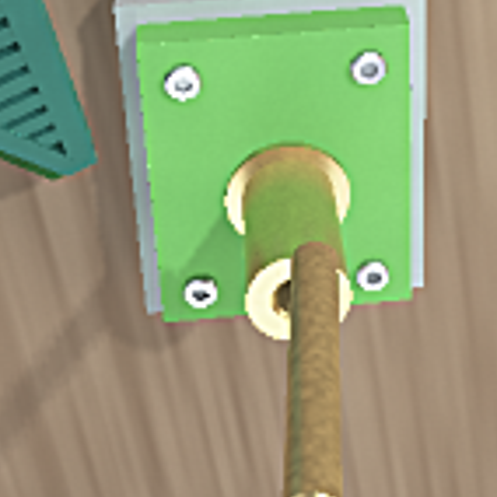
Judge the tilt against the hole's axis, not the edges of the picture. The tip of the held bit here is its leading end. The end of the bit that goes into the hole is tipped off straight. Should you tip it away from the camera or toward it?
toward

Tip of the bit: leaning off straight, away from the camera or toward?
Away

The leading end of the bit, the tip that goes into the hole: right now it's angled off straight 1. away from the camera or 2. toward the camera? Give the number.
1

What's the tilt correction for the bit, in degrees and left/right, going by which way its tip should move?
5° left

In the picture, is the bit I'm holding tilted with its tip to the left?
No

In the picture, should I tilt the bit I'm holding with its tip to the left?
Yes

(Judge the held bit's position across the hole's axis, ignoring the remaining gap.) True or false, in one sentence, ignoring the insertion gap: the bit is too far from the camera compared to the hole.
False, it is not too far from the camera.

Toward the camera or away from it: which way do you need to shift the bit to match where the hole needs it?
Away

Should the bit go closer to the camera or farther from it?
Farther

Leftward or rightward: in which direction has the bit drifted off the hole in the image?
Rightward

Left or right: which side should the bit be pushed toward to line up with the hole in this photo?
left

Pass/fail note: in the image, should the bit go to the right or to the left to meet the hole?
To the left
